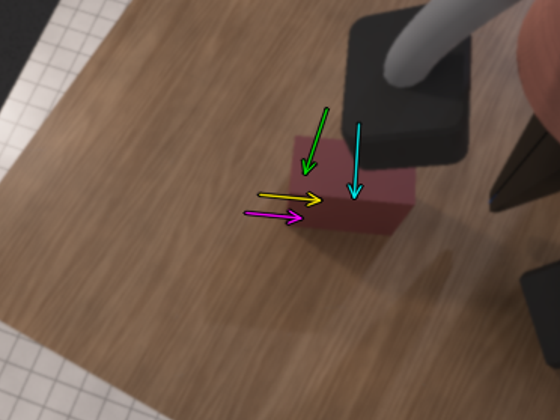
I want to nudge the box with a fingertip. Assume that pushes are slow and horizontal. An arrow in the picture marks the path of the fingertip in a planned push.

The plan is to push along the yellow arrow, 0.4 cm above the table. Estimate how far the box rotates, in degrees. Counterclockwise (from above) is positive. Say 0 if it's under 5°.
0

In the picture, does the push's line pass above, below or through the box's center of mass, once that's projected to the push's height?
Through it

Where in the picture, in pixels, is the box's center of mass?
(346, 188)

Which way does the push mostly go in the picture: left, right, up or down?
right

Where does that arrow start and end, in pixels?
From (259, 194) to (320, 200)
